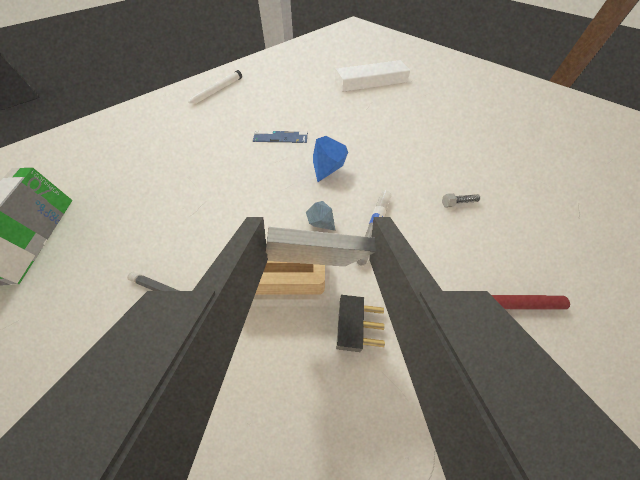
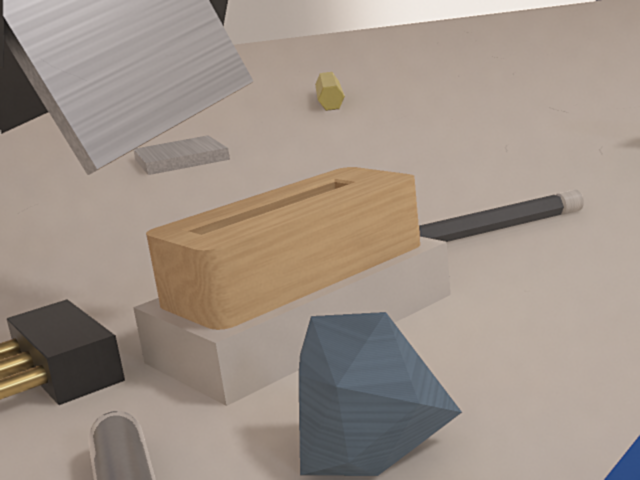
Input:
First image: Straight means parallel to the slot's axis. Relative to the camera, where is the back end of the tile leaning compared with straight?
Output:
Toward the camera

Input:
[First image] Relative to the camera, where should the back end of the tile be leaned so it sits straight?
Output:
Away from the camera

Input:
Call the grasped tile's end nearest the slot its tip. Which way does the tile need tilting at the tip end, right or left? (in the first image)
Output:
Right

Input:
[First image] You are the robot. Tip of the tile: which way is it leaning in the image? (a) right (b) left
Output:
b

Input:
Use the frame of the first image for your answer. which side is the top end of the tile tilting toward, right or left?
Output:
right

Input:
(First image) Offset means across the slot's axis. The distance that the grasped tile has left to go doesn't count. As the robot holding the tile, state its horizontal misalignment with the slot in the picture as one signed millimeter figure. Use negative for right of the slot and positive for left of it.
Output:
-19 mm

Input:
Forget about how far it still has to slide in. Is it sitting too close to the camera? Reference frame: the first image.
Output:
Yes
